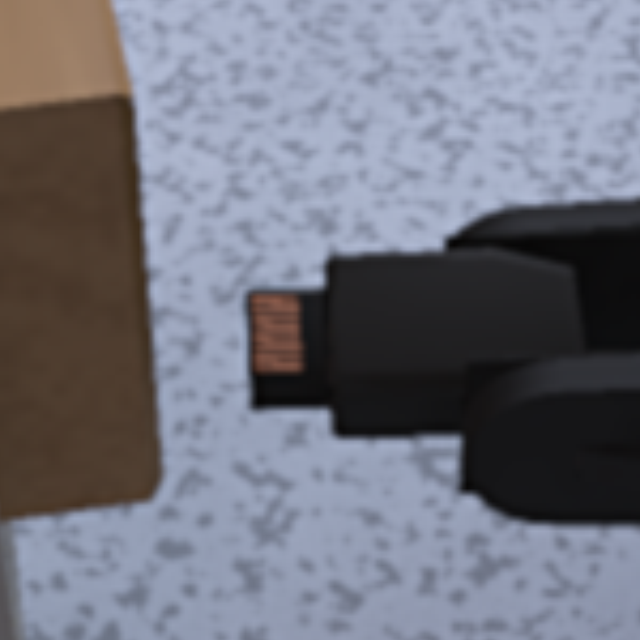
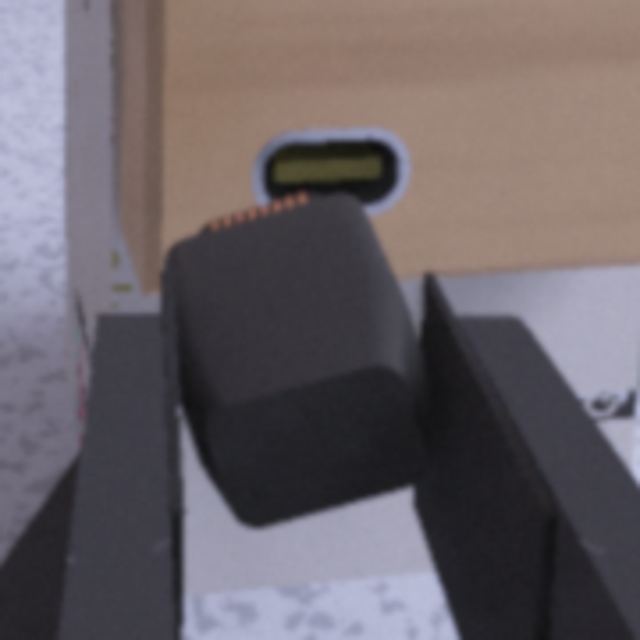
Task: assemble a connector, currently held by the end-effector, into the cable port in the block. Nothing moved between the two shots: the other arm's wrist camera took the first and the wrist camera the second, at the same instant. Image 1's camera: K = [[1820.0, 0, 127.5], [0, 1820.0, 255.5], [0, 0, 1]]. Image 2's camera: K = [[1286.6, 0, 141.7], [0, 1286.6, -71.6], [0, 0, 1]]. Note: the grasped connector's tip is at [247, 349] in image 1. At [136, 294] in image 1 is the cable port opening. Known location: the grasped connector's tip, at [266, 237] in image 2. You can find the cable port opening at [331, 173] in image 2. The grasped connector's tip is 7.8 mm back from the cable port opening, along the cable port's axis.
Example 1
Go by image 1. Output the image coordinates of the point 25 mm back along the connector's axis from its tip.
[570, 339]
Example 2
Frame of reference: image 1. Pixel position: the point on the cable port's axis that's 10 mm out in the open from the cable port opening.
[259, 278]
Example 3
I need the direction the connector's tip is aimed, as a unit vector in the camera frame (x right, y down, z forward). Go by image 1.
[-1.00, 0.03, 0.06]
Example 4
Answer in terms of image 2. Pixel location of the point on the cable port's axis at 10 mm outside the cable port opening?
[375, 226]
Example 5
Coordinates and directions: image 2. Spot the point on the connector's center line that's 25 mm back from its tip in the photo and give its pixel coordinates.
[316, 445]
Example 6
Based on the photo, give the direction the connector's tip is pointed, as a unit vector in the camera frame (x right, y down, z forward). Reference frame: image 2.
[0.00, -0.17, 0.99]
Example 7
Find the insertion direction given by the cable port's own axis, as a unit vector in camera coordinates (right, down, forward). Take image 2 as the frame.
[-0.15, -0.17, 0.97]
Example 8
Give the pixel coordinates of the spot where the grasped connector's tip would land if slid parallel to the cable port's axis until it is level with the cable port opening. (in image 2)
[240, 194]
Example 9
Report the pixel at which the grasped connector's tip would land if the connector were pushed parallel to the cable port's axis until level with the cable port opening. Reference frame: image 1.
[149, 362]
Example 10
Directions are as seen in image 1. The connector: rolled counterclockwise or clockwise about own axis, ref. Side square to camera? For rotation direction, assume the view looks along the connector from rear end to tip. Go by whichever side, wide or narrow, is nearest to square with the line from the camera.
Clockwise
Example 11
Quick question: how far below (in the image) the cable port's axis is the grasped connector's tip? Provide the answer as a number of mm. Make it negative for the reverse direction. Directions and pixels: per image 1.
6
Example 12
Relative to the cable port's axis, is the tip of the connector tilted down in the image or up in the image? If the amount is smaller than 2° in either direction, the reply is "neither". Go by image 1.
Up
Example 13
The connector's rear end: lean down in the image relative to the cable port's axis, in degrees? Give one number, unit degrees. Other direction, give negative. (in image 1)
5.7
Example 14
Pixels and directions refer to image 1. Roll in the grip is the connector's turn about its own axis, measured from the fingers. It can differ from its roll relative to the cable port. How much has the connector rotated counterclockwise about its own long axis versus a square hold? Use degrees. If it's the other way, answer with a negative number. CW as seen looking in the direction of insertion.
17.4
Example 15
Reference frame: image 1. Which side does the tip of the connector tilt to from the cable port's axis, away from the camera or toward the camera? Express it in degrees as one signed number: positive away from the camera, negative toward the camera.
6.5
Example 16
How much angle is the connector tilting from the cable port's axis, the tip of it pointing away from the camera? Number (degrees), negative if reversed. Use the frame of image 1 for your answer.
6.5
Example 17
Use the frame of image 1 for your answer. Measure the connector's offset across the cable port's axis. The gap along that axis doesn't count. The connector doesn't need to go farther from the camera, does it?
Yes, it does.
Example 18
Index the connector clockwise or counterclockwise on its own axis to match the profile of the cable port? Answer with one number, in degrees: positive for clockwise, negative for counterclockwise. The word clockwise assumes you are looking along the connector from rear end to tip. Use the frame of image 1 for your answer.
17.4
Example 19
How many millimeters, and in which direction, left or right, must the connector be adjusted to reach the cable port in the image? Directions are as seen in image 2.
7 mm, right
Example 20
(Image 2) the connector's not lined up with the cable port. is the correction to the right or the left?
to the right
